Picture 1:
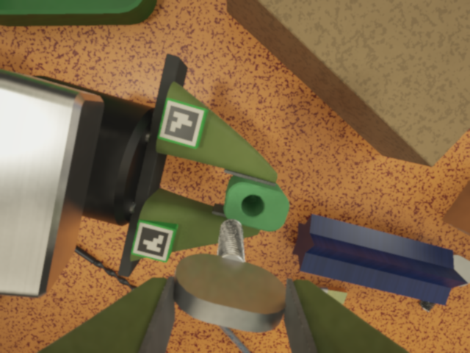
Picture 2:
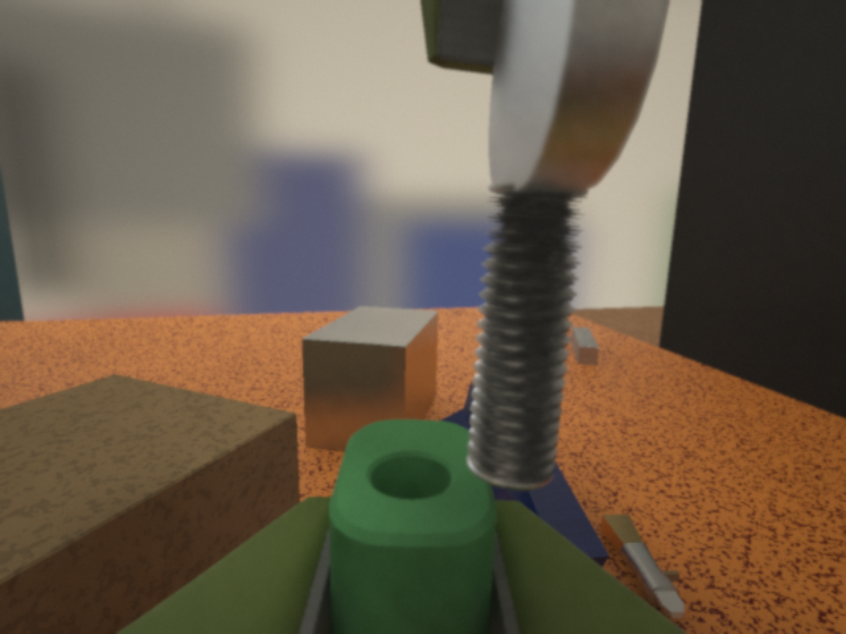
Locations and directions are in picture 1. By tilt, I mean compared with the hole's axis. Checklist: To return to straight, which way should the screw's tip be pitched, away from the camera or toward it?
The tip should be pitched 2° away from the camera.

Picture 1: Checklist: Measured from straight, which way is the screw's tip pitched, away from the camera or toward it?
The tip is pitched 2° toward the camera.

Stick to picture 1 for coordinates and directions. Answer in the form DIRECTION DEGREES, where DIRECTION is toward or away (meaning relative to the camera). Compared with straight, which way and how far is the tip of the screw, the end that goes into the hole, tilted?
toward 2

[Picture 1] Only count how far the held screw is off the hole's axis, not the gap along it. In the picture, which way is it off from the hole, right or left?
left

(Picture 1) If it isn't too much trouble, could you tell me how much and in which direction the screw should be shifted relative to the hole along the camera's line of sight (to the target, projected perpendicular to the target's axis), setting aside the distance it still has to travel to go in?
8.1 mm toward the camera

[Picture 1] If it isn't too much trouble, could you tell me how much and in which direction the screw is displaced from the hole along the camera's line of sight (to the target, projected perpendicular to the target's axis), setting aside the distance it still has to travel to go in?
8.1 mm away from the camera

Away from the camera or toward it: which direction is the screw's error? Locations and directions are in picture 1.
Away from the camera.
